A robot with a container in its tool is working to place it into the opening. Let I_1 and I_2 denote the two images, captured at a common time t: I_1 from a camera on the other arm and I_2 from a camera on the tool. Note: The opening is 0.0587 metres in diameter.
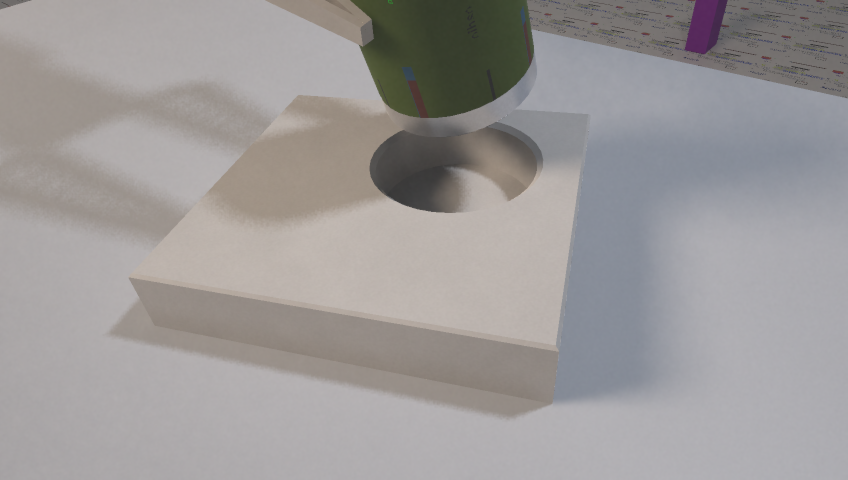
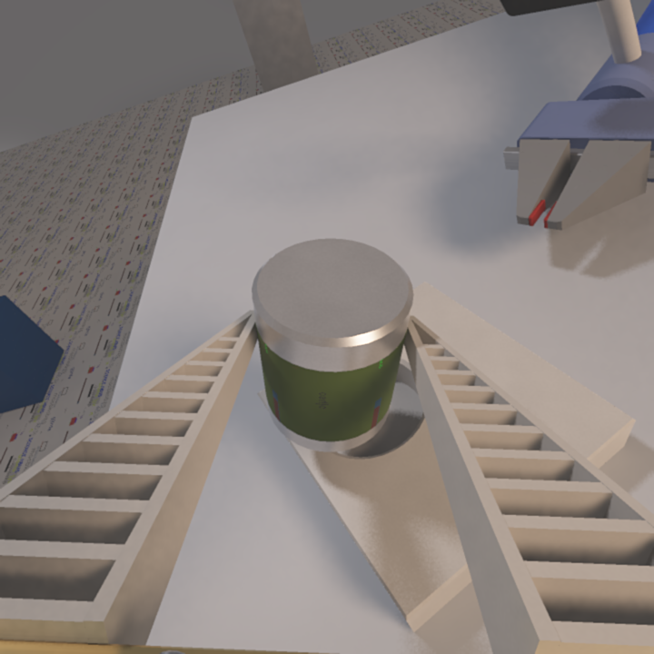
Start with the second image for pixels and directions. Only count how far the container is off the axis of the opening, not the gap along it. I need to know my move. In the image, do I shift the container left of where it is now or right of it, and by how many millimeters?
Right of it, 15.3 mm
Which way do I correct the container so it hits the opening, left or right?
right
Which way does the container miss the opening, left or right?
left
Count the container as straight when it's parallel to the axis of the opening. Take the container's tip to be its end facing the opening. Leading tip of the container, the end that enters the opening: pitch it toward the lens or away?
Toward the lens
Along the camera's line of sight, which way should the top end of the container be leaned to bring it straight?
Away from the camera
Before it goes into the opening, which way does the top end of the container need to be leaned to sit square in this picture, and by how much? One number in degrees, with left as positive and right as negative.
15.2°
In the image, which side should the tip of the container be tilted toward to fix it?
Right
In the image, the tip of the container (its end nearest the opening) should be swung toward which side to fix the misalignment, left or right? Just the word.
right
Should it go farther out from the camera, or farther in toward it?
Farther out from the camera, 5.8 mm.
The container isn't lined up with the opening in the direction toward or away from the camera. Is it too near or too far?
Too near
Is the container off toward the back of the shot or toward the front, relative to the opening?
Toward the front
